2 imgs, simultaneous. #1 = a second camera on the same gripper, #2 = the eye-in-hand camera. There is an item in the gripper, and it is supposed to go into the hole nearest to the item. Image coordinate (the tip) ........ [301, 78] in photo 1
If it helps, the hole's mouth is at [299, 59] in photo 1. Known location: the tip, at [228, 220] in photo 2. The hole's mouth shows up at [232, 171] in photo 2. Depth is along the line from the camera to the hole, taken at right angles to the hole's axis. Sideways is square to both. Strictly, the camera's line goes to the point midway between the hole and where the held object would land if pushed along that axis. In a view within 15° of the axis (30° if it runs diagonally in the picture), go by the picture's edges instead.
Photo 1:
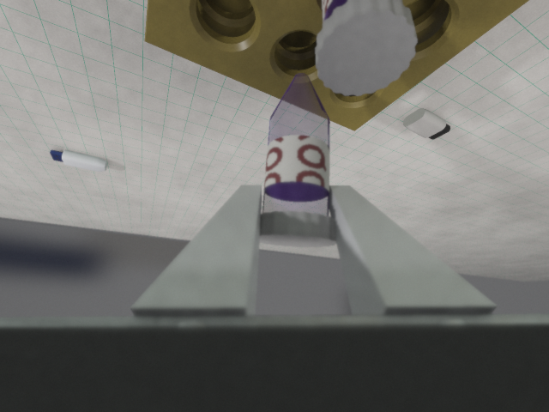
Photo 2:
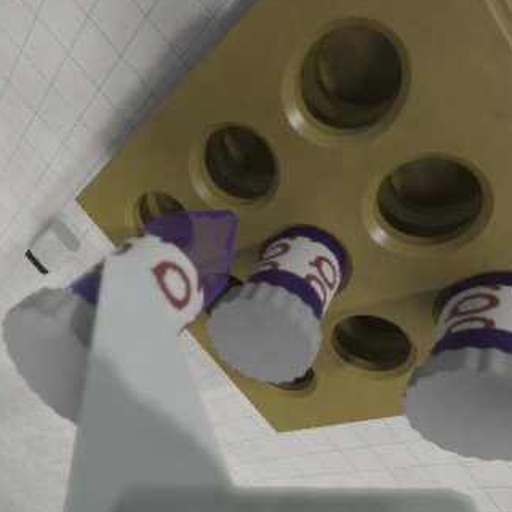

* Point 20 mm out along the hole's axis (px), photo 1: [300, 97]
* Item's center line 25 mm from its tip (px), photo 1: [298, 140]
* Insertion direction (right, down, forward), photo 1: [0.02, -0.93, 0.36]
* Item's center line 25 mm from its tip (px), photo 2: [169, 272]
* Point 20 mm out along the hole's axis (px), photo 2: [197, 209]
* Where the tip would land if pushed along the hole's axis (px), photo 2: [257, 184]
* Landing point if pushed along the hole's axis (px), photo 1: [301, 42]

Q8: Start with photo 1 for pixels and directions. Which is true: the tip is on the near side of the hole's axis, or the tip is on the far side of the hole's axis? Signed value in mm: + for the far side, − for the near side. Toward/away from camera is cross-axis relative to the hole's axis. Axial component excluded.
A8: -7.3

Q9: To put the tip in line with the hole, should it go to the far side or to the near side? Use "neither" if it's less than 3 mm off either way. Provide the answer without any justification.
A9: Far side

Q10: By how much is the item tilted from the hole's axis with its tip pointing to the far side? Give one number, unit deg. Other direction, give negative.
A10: -5.6

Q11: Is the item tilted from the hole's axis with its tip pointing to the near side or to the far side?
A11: Near side

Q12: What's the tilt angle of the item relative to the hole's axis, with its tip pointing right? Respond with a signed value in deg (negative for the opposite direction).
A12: 2.5

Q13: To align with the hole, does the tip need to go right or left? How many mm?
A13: Left, 0.6 mm

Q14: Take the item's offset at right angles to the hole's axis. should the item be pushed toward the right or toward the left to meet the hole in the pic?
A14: toward the left
